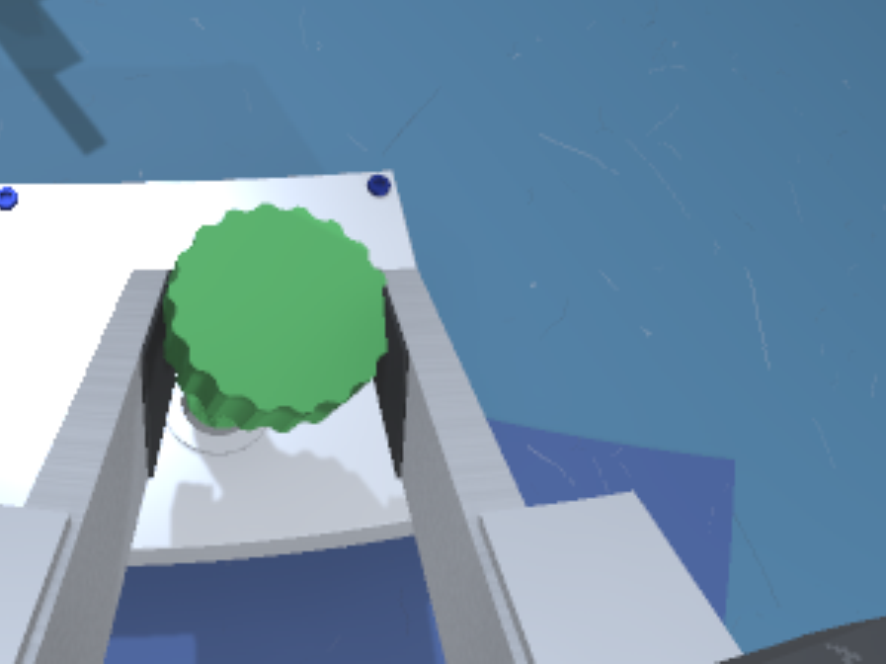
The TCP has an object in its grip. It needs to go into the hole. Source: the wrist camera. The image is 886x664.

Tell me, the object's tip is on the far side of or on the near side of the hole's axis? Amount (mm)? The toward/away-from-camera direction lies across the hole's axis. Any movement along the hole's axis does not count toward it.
Near side, 1.7 mm

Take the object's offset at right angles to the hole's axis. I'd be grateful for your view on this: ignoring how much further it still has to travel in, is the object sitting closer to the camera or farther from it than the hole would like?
closer

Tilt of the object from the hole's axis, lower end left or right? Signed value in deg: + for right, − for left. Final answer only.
-7
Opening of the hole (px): (217, 402)
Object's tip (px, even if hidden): (219, 397)
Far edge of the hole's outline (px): (224, 370)
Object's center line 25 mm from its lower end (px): (243, 363)
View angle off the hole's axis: 17°
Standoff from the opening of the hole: 9.8 mm
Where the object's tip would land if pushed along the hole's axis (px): (217, 409)
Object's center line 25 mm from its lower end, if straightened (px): (227, 360)
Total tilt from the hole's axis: 7°
